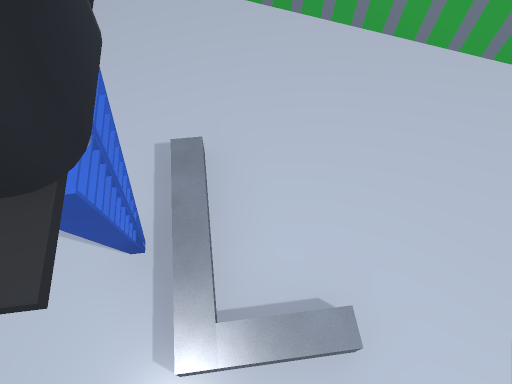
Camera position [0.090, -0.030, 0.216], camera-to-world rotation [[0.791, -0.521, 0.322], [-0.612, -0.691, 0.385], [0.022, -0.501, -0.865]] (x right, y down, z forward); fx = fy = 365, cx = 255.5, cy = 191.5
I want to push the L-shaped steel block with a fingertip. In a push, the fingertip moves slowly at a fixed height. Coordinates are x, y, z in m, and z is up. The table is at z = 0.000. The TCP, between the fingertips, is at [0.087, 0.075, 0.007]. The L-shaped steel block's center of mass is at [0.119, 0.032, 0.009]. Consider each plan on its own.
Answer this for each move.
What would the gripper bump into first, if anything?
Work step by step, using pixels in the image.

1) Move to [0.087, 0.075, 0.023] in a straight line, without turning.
Path of the gripper's tip: [138, 247] to [131, 237]
Height above the table: 0.007 m to 0.023 m
Nothing is in the way.
Answer: Nothing

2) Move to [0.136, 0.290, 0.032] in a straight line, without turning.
Path of the gripper's tip: [138, 247] to [55, 4]
Height above the table: 0.007 m to 0.032 m
Nothing is in the way.
Answer: Nothing

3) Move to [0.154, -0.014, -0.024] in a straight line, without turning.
Path of the gripper's tip: [138, 247] to [311, 309]
Height above the table: 0.007 m to -0.024 m
After 0.019 m, a finger hits the L-shaped steel block at [172, 252].
Answer: The L-shaped steel block
